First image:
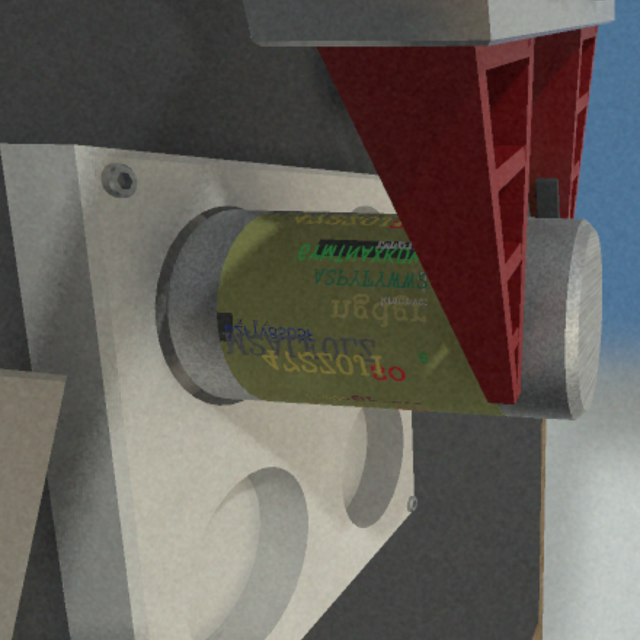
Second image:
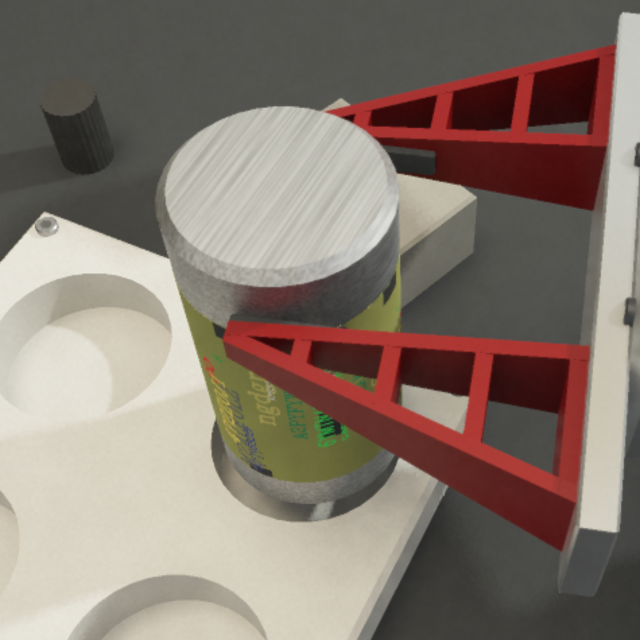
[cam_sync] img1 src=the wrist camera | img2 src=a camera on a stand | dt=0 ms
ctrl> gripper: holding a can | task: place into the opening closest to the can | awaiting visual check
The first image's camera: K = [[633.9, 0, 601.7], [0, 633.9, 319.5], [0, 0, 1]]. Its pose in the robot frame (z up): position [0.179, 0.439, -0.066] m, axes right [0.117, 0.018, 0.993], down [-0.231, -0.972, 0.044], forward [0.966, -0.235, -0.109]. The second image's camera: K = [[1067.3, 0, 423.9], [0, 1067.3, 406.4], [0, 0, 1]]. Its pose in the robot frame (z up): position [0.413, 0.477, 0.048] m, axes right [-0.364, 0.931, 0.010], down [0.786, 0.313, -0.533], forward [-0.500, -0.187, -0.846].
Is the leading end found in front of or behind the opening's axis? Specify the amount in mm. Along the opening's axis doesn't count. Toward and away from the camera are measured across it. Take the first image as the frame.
in front, 2.1 mm

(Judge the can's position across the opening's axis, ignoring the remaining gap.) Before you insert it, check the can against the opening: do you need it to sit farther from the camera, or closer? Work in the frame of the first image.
Farther

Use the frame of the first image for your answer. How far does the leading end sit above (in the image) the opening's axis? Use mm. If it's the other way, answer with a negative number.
+0.4

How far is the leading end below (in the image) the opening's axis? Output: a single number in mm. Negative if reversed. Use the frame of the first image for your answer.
-0.4
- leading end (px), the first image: (233, 304)
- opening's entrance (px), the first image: (235, 306)
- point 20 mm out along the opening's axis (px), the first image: (320, 309)
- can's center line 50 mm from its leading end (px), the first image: (454, 314)
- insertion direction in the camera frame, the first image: [-0.99, -0.04, 0.11]
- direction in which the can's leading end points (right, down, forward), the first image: [-0.99, -0.04, 0.11]
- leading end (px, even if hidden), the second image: (313, 428)
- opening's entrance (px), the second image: (306, 436)
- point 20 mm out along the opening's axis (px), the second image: (299, 388)
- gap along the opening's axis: 1.1 mm
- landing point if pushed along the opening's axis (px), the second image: (313, 430)
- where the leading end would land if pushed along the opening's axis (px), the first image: (228, 304)
